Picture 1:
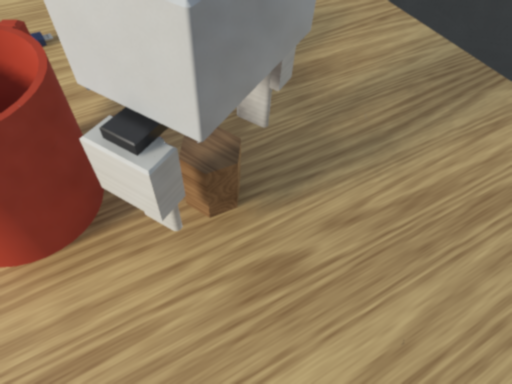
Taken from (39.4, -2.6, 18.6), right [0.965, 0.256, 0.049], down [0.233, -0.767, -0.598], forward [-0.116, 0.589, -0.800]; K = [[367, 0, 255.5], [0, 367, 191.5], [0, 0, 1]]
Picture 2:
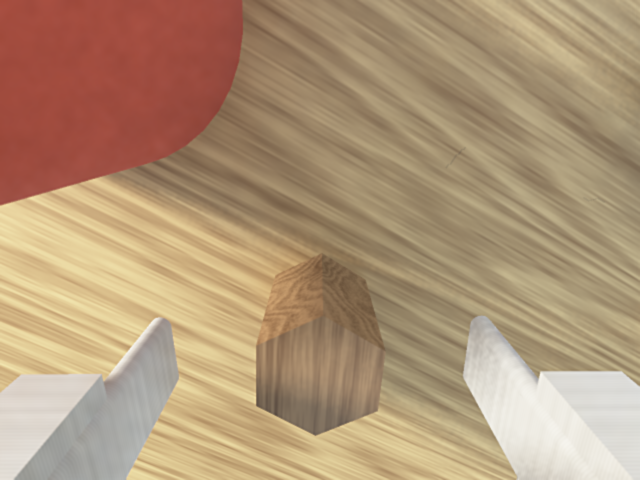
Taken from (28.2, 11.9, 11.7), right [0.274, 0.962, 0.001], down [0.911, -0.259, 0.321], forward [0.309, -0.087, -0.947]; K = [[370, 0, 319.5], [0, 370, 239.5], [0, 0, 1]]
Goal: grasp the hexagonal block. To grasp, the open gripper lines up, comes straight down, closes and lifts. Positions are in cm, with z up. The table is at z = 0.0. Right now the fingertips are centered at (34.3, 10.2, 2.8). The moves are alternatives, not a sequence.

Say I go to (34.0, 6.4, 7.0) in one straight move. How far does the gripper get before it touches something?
All the way

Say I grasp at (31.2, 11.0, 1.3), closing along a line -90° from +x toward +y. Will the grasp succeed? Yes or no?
No

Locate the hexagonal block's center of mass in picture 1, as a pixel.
(212, 172)

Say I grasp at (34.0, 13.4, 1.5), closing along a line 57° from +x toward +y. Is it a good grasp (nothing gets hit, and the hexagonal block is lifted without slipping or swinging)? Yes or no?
No

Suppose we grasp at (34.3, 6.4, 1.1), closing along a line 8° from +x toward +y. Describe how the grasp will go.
The fingers miss it, and close on air.

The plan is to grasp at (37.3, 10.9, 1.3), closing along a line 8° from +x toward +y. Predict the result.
A finger hits the hexagonal block on the way in.

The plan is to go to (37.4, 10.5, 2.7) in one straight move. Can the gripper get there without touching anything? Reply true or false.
true

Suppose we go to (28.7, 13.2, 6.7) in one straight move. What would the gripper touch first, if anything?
The mug

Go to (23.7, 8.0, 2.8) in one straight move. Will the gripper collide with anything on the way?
Yes

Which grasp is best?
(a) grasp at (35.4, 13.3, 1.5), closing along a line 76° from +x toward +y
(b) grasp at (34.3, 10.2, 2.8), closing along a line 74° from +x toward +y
(b)

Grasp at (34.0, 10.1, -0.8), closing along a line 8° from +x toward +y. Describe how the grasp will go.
A finger hits the table on the way in.

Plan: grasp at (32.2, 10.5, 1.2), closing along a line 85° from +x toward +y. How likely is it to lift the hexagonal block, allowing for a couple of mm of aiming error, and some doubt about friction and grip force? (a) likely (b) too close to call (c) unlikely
b
